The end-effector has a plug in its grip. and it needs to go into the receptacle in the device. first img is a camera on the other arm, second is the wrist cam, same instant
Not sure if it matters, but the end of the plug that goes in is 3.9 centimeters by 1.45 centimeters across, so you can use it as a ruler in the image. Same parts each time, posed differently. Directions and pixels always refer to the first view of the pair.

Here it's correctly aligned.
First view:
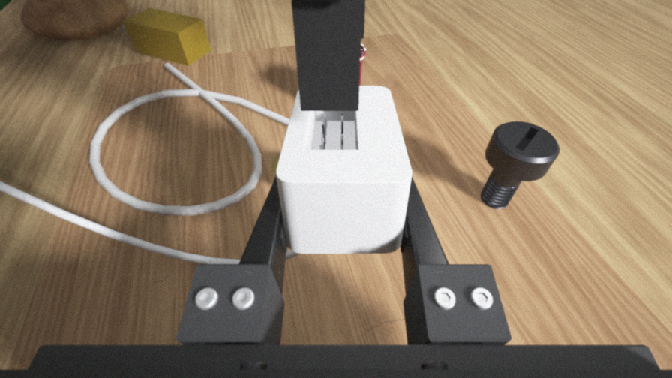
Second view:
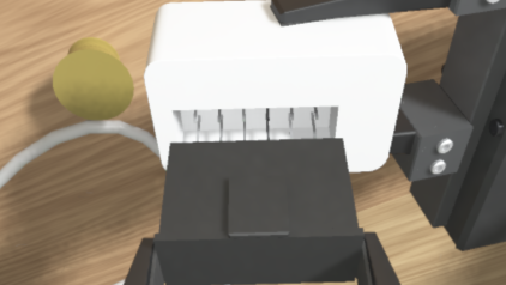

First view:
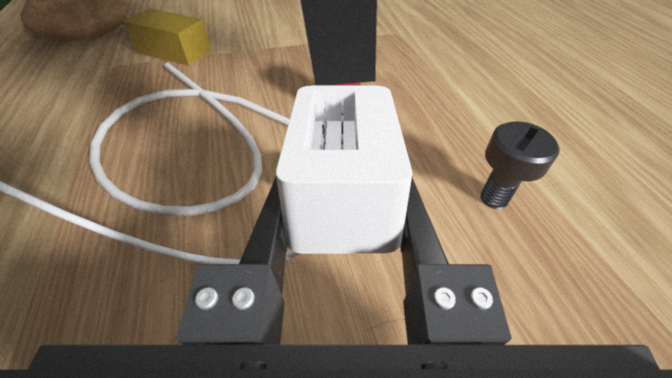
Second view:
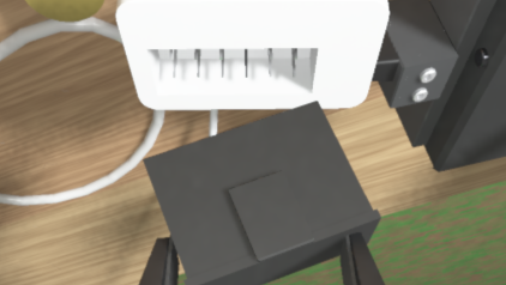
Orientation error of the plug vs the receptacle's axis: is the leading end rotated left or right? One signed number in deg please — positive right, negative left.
+4.1
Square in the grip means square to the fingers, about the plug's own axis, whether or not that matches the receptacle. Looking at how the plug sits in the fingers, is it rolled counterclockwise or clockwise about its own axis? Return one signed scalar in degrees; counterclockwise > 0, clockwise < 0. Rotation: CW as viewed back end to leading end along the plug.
-0.7
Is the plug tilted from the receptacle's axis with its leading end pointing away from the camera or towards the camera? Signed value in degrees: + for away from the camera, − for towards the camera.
+20.5
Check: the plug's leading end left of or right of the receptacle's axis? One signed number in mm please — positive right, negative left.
+3.3
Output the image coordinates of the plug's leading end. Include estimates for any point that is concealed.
[342, 34]
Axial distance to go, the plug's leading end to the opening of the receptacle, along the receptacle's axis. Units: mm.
24.2 mm
